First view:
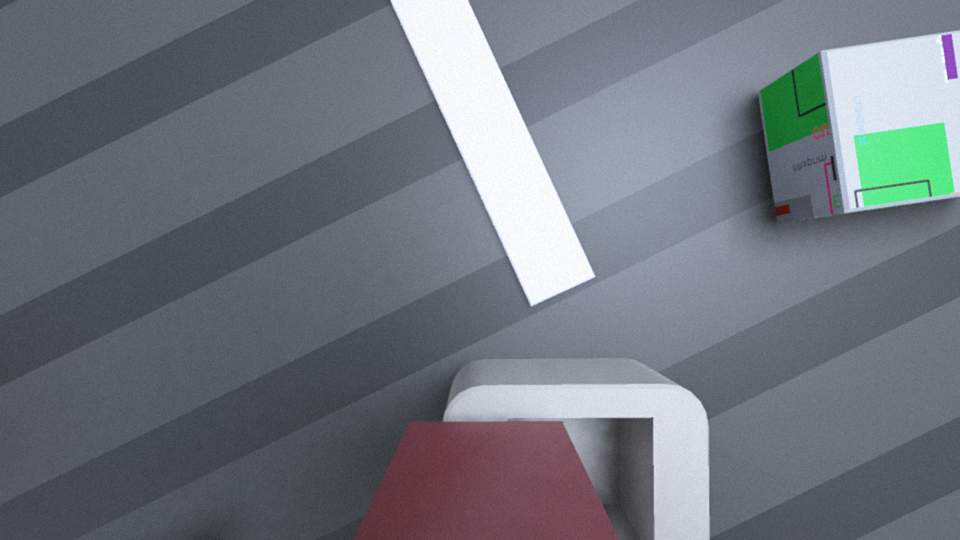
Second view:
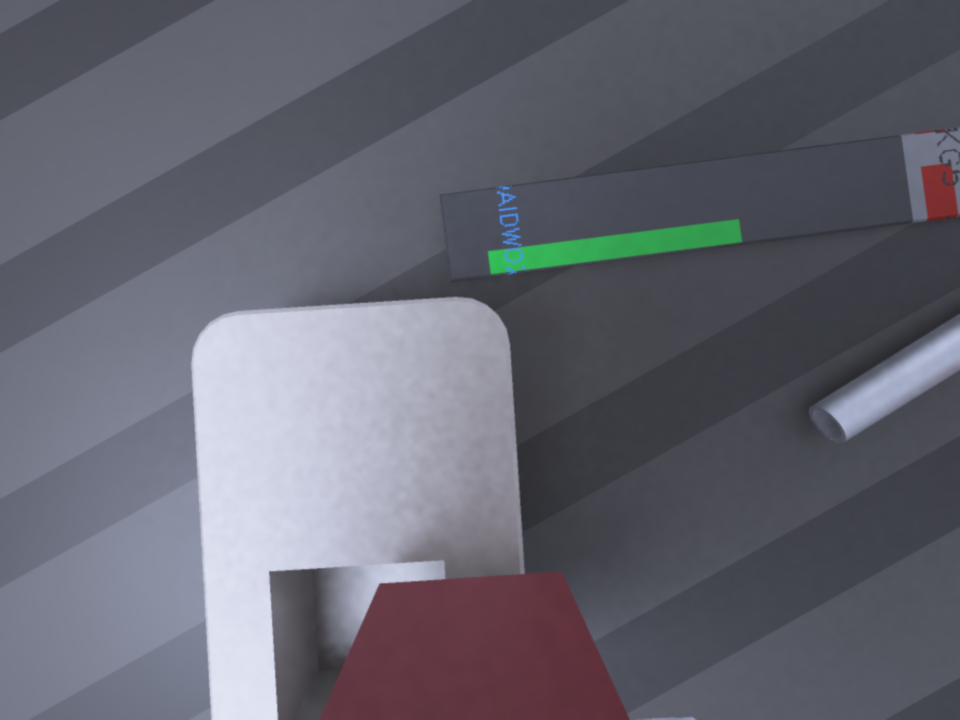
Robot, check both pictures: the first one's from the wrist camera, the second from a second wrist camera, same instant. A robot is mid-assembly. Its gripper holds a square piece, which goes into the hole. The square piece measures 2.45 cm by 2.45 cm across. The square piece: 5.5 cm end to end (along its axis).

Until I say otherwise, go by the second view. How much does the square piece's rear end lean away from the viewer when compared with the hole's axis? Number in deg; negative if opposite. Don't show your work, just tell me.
-1.2
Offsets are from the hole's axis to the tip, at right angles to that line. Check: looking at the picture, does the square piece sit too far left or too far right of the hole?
Too far right
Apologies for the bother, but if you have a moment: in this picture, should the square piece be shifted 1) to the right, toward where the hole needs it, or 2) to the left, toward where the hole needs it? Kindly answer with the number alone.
2
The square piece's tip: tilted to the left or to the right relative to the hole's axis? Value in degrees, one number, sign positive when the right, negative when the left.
-0.2
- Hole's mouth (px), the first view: (581, 490)
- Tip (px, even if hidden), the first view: (486, 493)
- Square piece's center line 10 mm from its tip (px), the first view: (486, 531)
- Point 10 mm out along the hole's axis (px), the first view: (596, 525)
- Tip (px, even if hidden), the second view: (476, 666)
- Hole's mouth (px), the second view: (361, 654)
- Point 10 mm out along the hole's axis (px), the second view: (343, 699)
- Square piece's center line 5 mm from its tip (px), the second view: (476, 688)
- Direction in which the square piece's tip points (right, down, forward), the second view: [0.00, 0.03, 1.00]
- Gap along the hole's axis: 0.0028 m
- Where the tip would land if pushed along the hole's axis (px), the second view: (476, 654)
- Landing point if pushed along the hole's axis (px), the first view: (486, 484)
